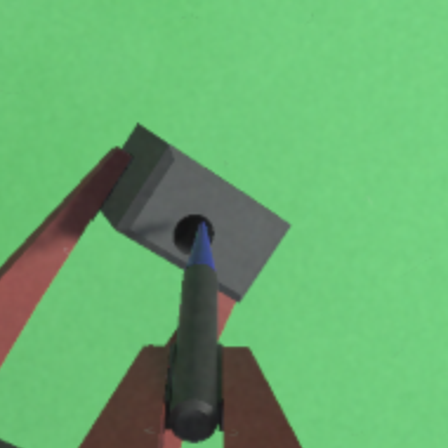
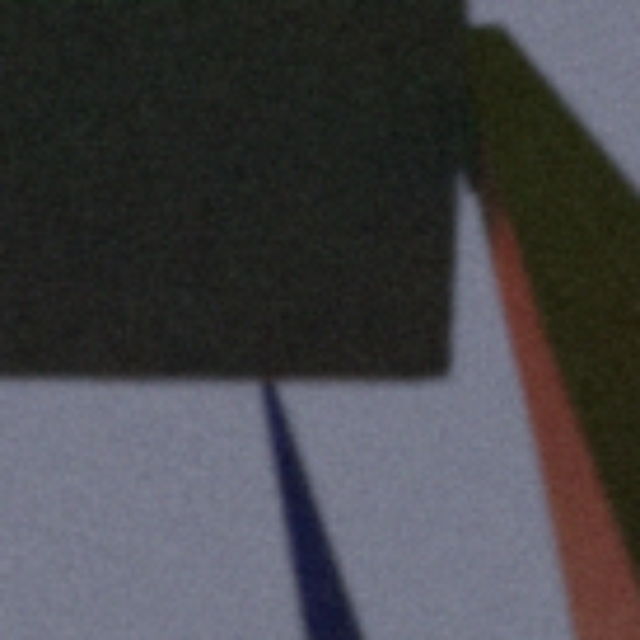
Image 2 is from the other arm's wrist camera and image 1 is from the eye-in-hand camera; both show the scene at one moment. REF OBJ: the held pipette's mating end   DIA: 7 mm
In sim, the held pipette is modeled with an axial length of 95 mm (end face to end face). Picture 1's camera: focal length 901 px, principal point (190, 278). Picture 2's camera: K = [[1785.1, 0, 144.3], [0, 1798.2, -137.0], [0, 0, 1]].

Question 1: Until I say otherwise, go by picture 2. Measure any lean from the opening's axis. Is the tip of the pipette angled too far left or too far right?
Too far left
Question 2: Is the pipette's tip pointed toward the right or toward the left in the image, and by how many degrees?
Toward the left, 13.6°
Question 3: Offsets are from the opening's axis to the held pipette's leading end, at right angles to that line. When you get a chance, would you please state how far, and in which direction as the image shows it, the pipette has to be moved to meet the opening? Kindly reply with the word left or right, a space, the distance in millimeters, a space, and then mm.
left 3 mm
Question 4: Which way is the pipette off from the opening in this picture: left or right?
right
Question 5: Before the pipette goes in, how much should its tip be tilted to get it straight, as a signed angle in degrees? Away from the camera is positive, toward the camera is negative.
-11.9°
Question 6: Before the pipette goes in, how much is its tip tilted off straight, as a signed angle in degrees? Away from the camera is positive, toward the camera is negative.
+11.9°
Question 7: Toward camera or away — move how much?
4 mm toward the camera.
